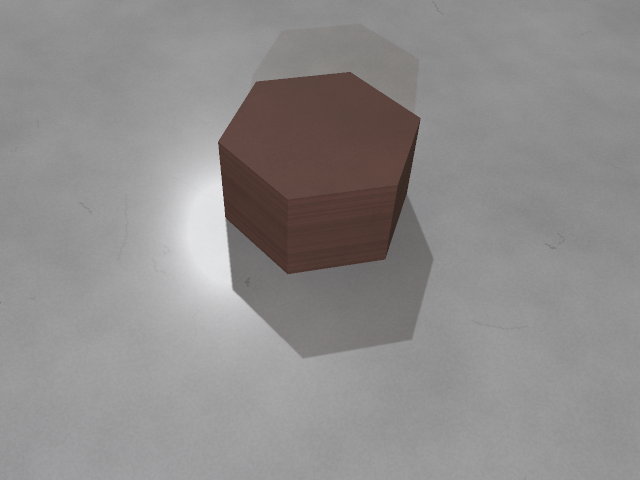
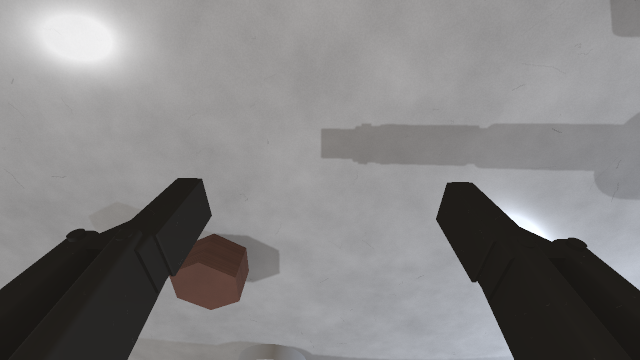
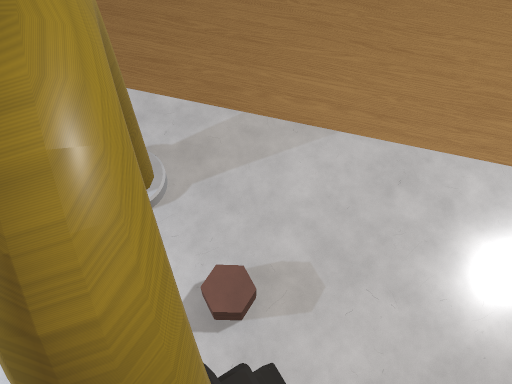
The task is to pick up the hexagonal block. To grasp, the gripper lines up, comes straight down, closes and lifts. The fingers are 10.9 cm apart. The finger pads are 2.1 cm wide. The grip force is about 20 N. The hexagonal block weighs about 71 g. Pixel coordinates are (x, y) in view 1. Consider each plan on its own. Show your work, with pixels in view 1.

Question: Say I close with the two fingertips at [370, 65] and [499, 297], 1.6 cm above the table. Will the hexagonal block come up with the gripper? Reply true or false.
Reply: Way in: clear.
The fingers overlap it by 1.6 cm from their tips.
They meet a corner or a slope.
That's too steep for friction to hold.
Answer: false

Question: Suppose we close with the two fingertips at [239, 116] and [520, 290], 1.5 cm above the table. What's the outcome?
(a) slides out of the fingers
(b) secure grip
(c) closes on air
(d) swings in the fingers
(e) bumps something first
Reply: Way in: clear.
The fingers overlap it by 1.7 cm from their tips.
Width at the pads: 6.0 cm
Once gripped, the pads press on it head-on.
Weight: about 71 g
Center of mass: [319, 169], 0.2 cm horizontally from the middle of where it's gripped
The pads can hold that.
Answer: b

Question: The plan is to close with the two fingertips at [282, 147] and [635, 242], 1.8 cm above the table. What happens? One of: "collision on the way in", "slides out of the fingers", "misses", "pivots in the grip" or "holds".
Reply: Way in: a finger hits the hexagonal block at [264, 131].
Answer: collision on the way in

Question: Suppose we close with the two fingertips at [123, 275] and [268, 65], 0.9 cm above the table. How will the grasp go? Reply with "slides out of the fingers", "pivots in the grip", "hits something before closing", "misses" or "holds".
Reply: Way in: clear.
Between the pads: nothing. They close 0.2 cm to the side of it.
Answer: misses

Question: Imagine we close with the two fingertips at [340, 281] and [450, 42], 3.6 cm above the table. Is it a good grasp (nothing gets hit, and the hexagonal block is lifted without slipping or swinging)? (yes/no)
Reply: Way in: clear.
Between the pads: nothing. They close 0.4 cm short of it.
Answer: no

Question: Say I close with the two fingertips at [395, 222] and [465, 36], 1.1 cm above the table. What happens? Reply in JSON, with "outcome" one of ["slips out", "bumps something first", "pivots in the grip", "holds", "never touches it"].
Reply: Way in: a finger hits the hexagonal block at [401, 174].
Answer: {"outcome": "bumps something first"}
